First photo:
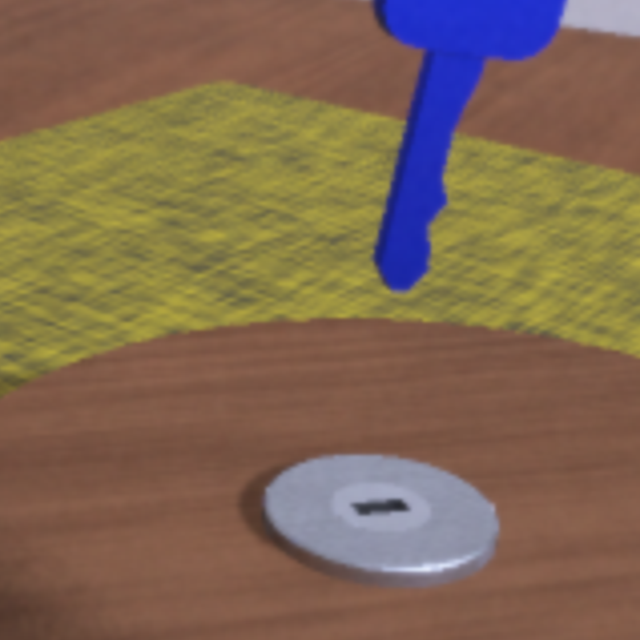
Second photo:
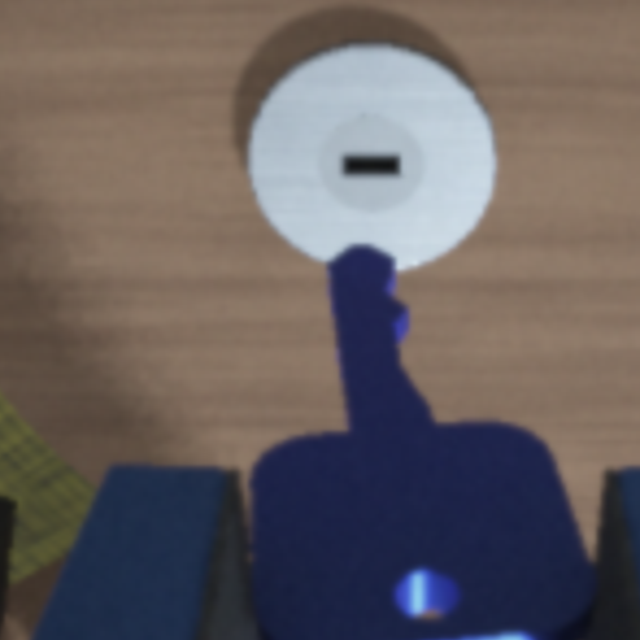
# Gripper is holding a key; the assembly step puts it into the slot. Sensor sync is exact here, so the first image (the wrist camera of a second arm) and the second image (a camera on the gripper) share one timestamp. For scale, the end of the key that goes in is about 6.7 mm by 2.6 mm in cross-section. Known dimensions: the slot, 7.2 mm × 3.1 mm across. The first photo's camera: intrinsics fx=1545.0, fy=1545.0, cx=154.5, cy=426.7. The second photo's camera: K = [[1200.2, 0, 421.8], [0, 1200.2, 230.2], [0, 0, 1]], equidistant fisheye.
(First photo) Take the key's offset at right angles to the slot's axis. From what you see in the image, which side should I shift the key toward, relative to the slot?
The right
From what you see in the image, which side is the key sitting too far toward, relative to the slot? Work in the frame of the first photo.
The left
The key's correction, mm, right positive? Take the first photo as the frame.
1.6 mm
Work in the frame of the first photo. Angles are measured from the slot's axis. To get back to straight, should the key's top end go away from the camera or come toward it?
Toward
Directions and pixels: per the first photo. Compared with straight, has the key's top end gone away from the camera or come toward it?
Away
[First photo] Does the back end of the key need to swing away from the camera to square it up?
No
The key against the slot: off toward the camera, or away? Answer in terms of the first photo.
away
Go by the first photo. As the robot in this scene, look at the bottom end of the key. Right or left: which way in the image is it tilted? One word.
left
